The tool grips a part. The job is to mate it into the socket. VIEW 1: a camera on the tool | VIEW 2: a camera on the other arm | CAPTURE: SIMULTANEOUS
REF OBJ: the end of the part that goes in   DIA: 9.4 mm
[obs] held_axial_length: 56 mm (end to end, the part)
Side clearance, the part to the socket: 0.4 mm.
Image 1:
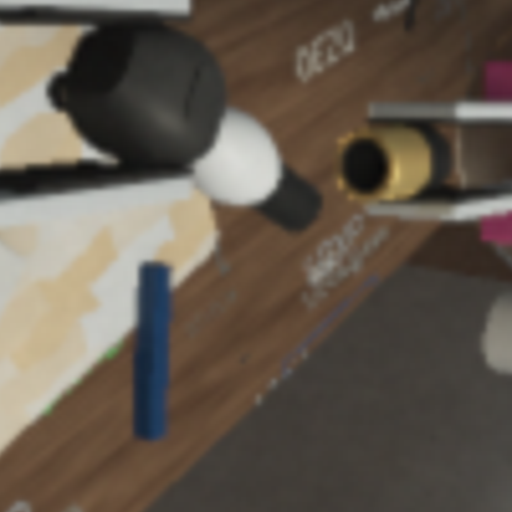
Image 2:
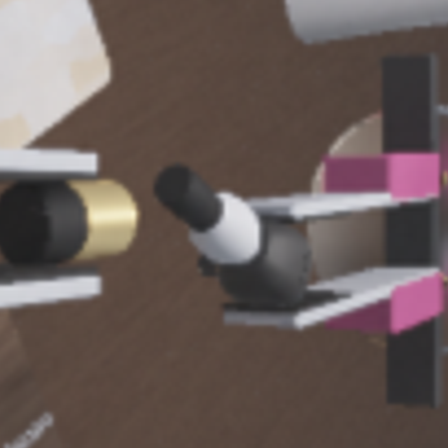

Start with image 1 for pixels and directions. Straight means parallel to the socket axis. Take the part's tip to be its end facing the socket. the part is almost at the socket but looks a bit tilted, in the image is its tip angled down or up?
its tip is angled down.
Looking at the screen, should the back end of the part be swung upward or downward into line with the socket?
downward
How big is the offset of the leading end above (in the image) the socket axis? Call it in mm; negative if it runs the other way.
-5.9
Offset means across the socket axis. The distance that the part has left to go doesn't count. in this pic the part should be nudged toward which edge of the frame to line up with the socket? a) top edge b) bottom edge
a
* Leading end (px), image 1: (300, 208)
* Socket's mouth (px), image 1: (364, 166)
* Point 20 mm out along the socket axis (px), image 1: (305, 173)
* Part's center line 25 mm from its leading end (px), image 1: (219, 150)
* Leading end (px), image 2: (172, 183)
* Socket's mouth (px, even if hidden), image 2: (106, 217)
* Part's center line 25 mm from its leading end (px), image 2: (227, 232)
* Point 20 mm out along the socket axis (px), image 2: (166, 212)
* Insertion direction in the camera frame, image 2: [-0.44, 0.03, -0.90]
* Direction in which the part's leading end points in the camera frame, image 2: [-0.39, -0.43, -0.82]
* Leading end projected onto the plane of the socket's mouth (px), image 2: (106, 185)
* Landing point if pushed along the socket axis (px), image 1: (365, 197)
